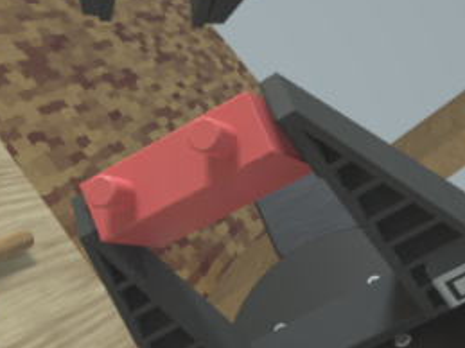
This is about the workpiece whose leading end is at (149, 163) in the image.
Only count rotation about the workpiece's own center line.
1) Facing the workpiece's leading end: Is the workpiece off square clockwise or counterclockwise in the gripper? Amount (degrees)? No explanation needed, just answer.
Clockwise, 4 degrees

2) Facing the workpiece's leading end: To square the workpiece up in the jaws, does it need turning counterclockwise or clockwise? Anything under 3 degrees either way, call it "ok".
Counterclockwise

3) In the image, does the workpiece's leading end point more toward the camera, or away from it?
Toward
